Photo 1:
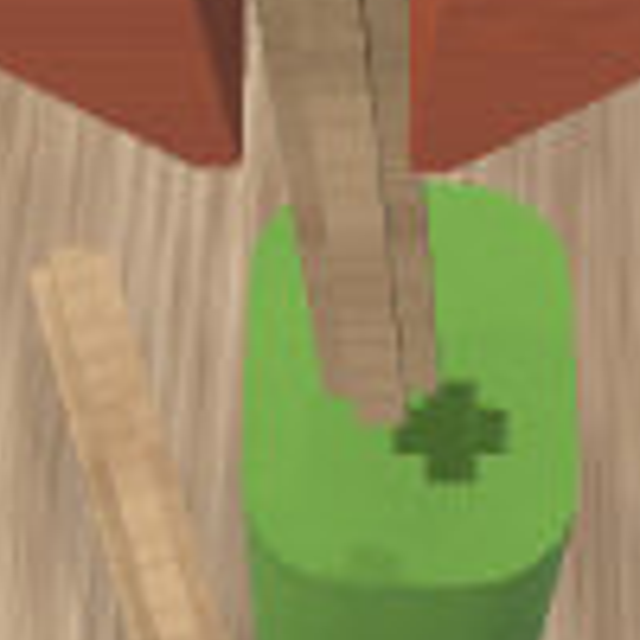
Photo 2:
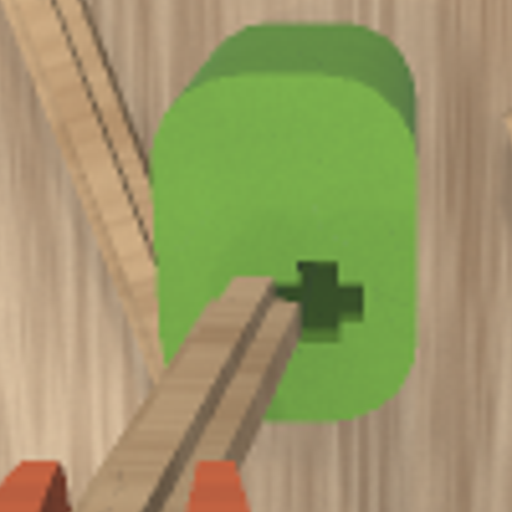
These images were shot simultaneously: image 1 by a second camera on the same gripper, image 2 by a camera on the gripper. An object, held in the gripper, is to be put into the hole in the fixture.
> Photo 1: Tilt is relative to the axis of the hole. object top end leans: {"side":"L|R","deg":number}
{"side":"L","deg":5}

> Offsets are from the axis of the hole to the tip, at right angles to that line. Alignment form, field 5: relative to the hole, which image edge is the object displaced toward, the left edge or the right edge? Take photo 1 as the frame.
Left edge

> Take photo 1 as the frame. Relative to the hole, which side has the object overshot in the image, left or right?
Left

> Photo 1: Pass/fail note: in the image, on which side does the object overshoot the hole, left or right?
Left
